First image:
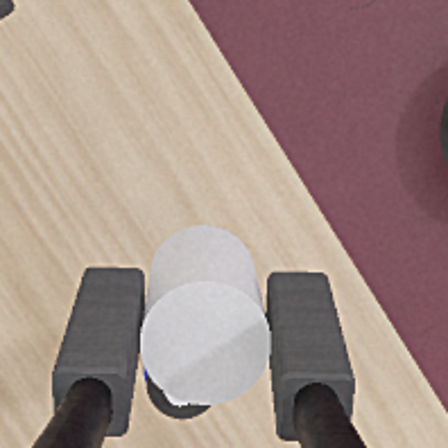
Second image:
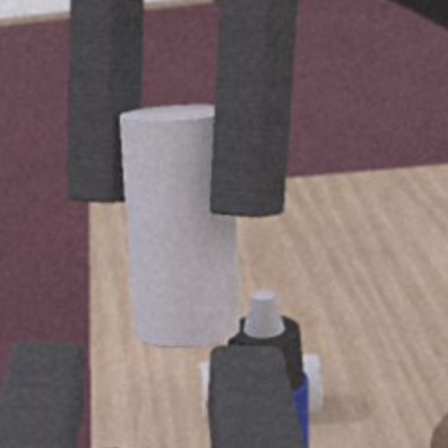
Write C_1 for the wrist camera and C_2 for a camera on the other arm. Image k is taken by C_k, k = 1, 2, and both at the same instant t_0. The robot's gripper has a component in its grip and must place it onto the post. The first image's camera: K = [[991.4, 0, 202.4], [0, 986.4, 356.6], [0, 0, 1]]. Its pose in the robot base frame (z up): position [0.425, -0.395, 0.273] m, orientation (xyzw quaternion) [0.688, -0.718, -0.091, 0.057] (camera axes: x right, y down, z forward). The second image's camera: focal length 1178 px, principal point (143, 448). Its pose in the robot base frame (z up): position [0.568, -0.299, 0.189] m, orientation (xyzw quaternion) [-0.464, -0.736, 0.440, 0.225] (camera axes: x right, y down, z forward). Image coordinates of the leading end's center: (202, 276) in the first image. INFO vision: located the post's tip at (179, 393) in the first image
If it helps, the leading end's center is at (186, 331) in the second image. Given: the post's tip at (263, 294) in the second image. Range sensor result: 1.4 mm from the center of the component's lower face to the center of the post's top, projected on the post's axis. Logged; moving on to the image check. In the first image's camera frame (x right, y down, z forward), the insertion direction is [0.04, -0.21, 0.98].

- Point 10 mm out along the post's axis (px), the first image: (175, 408)
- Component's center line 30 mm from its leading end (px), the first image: (204, 329)
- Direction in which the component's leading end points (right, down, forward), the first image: [-0.01, -0.34, 0.94]
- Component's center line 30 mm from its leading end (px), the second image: (178, 157)
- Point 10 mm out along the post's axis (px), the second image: (261, 244)
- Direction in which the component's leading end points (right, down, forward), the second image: [0.06, 0.92, 0.39]
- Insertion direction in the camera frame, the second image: [0.08, 0.86, 0.51]
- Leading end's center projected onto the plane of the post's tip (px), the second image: (186, 338)
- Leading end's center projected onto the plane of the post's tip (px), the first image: (202, 275)

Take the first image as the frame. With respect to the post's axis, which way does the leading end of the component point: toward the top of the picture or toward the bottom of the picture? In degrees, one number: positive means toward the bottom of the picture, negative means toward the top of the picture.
-7

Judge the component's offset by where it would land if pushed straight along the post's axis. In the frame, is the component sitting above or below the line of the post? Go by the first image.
Above

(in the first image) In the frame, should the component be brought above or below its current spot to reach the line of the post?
Below
